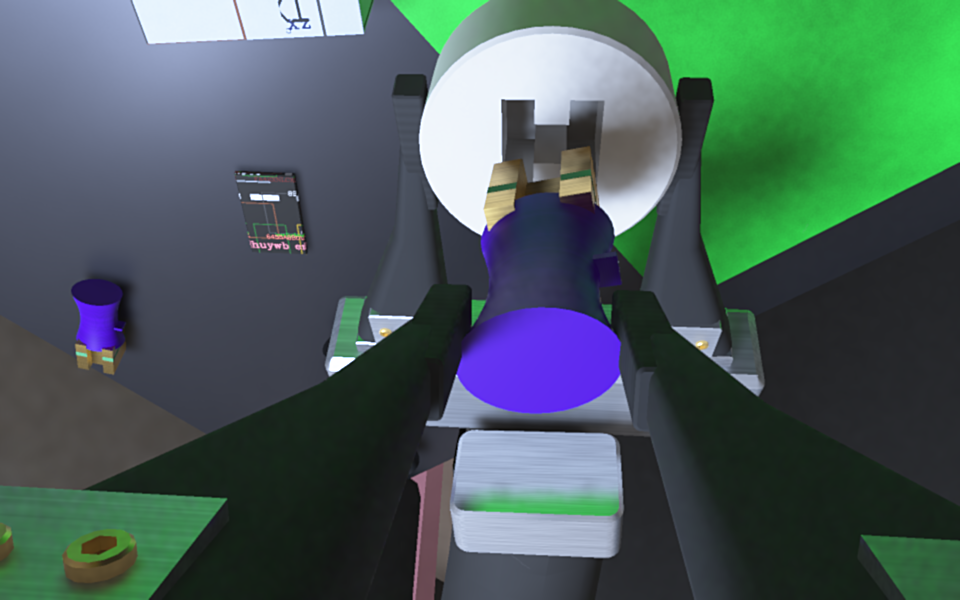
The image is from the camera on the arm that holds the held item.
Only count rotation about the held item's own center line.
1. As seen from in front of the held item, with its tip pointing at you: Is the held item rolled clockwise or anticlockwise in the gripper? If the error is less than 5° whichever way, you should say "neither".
clockwise

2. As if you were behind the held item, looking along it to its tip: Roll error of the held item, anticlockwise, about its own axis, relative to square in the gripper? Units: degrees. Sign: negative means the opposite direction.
+13

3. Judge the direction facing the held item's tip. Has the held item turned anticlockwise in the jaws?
no

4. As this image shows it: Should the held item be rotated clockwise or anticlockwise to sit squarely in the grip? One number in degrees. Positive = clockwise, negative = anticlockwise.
+13
